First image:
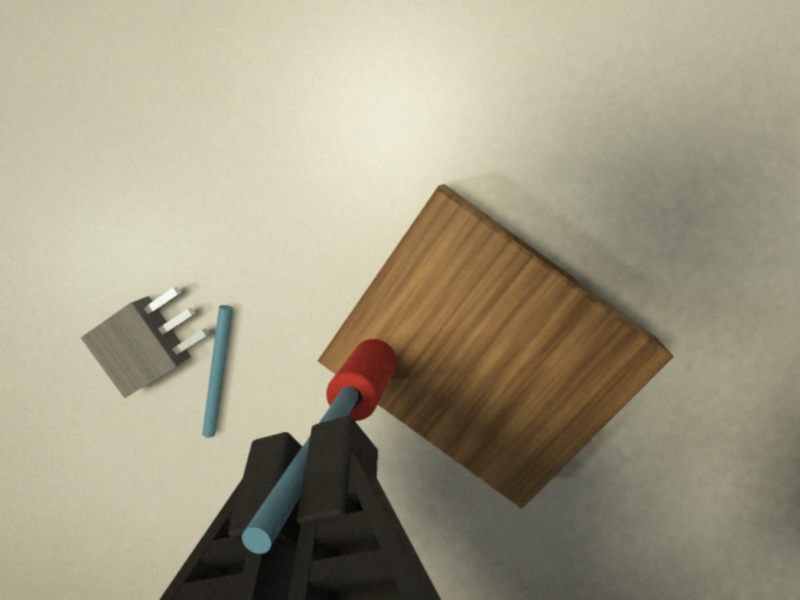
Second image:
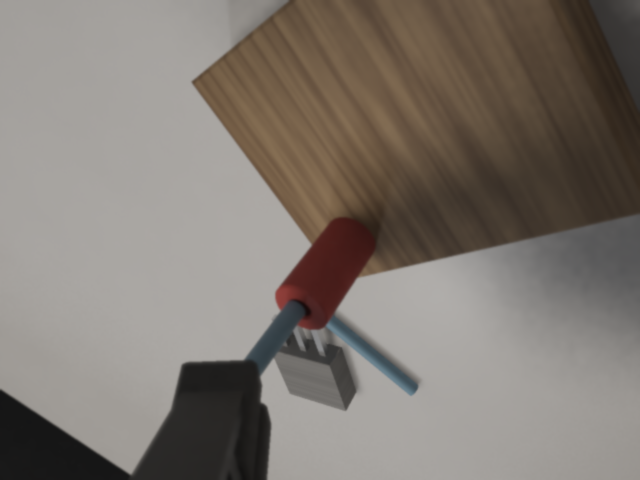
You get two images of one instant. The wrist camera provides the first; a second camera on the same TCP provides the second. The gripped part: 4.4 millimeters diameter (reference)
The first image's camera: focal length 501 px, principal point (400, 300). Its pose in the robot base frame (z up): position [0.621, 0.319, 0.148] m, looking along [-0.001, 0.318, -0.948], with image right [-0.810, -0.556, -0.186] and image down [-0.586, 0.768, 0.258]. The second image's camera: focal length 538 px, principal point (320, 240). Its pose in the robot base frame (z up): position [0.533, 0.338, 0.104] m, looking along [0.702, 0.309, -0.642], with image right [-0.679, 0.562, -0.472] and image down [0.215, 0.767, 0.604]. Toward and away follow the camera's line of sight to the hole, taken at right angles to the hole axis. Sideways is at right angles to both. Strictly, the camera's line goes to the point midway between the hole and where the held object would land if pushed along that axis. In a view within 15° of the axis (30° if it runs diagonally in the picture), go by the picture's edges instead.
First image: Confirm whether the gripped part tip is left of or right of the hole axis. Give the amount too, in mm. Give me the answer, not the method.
Left, 0.7 mm
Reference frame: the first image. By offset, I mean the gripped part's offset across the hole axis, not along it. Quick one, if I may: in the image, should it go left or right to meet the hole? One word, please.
right
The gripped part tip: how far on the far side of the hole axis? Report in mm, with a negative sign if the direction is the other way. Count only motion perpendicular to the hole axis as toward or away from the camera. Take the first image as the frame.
-0.6
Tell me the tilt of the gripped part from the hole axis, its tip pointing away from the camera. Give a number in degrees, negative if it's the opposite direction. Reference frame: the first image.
0
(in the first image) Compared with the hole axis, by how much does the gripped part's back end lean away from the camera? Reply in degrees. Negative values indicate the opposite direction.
0
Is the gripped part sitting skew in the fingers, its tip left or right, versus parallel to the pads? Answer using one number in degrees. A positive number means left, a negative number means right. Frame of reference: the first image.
0
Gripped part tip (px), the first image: (349, 394)
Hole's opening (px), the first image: (351, 397)
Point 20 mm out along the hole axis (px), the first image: (323, 442)
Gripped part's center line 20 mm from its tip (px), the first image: (321, 438)
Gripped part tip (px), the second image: (295, 308)
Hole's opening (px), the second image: (299, 309)
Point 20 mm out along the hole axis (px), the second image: (245, 385)
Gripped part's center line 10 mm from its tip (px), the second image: (269, 343)
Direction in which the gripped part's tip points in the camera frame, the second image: [0.47, -0.60, 0.64]
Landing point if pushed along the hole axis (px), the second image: (296, 308)
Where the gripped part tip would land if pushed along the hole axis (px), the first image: (349, 394)
